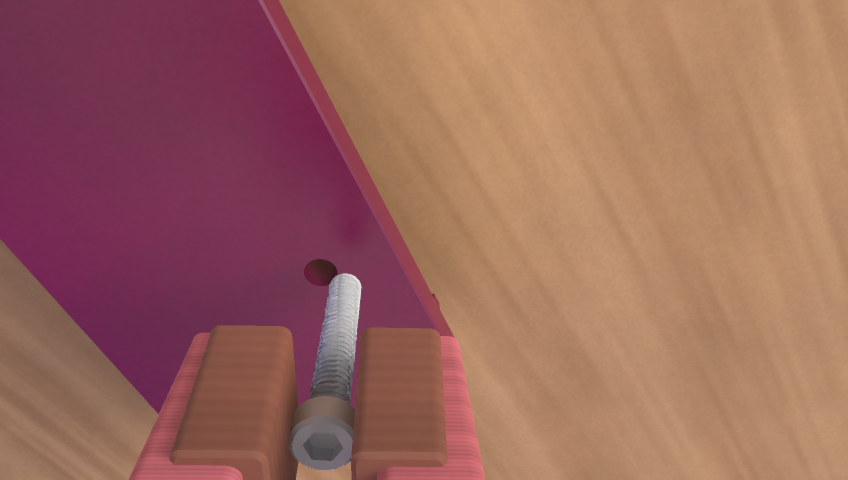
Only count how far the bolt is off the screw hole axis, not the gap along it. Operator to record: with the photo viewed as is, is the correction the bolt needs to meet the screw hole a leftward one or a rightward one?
Leftward
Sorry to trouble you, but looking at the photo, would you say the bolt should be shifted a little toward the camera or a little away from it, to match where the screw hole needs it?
away
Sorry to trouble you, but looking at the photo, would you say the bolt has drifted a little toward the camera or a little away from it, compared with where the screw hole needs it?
toward
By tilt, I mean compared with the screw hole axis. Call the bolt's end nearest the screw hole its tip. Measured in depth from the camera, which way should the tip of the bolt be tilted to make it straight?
Toward the camera
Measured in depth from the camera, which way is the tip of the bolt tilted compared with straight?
Away from the camera
